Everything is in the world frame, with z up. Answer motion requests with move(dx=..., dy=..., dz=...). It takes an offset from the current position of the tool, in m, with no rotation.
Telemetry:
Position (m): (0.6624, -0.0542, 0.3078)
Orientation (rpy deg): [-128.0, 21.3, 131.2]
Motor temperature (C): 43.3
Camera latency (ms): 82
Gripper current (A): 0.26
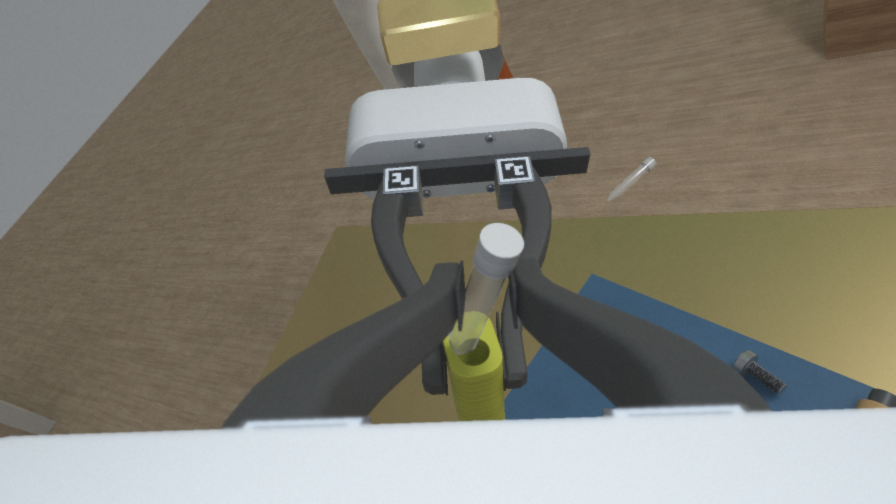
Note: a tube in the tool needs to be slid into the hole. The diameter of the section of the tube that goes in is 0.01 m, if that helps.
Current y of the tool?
-0.0542 m
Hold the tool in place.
move(dx=0.0000, dy=0.0000, dz=0.0000)
